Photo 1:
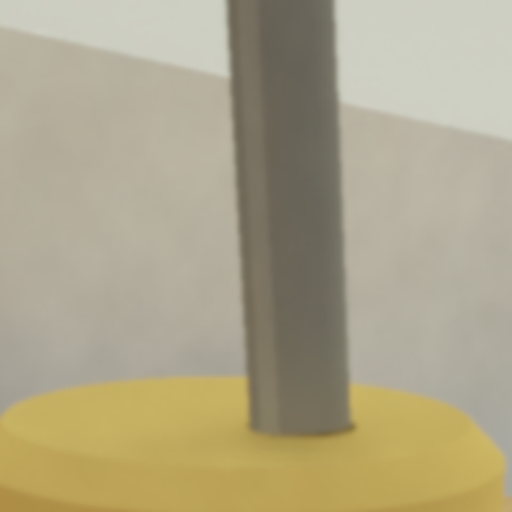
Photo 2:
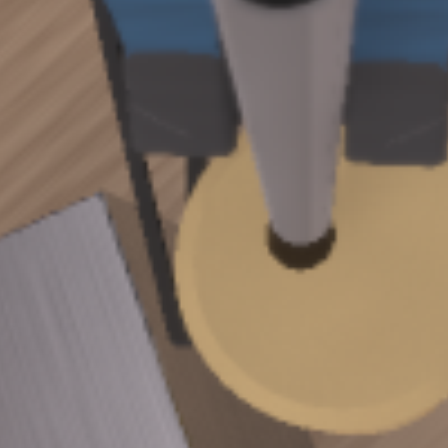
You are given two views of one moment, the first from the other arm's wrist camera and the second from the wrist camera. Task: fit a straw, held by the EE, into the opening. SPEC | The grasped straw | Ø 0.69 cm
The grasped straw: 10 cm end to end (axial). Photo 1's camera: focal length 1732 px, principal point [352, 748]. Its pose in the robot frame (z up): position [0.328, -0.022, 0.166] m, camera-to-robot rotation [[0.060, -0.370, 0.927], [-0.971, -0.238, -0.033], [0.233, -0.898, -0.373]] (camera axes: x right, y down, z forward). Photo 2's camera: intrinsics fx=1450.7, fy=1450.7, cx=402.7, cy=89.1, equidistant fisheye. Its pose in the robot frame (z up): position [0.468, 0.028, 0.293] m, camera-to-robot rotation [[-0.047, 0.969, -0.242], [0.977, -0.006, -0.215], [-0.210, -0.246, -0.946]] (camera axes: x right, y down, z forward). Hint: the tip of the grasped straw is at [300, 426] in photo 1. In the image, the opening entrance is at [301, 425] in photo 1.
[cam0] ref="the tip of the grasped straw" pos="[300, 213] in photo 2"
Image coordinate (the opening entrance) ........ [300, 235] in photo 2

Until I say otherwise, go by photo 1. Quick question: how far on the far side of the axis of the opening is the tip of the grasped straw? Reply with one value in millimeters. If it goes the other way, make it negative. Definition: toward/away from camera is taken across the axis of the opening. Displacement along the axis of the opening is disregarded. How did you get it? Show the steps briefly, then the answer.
Tip at [300, 426], opening at [301, 425]
Gap along the axis ≈ 0.4 mm
Pushed straight in, it lands at [300, 432]
Its miss has a component of 7.0 px towards the camera
Scale that way ≈ 2.94 px/mm
Offset = 7.0 / 2.94 = 2.4 mm
Answer: -2.4
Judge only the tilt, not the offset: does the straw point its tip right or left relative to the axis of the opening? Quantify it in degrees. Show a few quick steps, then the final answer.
Tip at [300, 426]
20 mm back along its center line: [285, 110]
If it were straight, that would be at [304, 110]
The difference has a component of 18.6 px left
At about 15.87 px/mm, that's 18.6 / 15.87 = 1.2 mm
Its rear end leans asin(1.2 / 20) = 3° that way, so its tip points right
Answer: 3° right
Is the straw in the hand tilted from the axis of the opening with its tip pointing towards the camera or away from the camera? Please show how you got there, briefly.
If it were straight, the straw would be seen about 79° from end-on
It's seen about 81° from end-on
Its rear end leans 81 - 79 = 2° away from the camera, so its tip points towards the camera
Answer: towards
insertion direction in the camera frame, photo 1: [-0.02, 0.93, 0.37]
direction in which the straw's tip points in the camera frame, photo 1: [0.04, 0.94, 0.33]
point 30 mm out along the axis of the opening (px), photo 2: [277, 187]
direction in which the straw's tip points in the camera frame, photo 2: [-0.06, 0.20, 0.98]
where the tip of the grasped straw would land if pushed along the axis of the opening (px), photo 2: [300, 214]
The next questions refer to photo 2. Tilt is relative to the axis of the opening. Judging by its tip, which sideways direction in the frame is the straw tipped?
Left
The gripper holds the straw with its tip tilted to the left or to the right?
The tip is tilted to the left.
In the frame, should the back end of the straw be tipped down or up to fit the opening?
up
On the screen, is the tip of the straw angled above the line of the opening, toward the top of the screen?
Yes
